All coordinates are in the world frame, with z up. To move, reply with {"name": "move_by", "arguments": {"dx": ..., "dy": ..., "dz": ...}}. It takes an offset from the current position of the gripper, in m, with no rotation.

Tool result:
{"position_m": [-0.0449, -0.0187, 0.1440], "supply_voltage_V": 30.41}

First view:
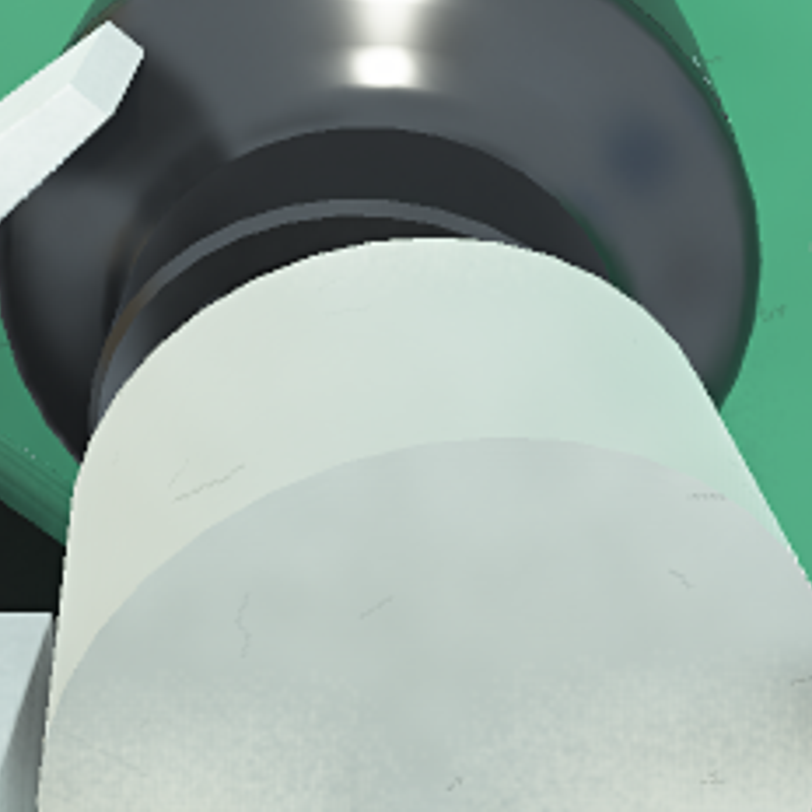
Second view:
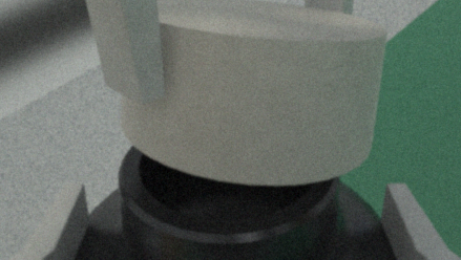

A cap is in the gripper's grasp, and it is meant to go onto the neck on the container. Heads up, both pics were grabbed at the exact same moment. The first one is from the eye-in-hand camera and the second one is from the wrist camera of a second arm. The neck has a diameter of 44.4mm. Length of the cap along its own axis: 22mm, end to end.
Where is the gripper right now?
[-0.0449, -0.0187, 0.1440]
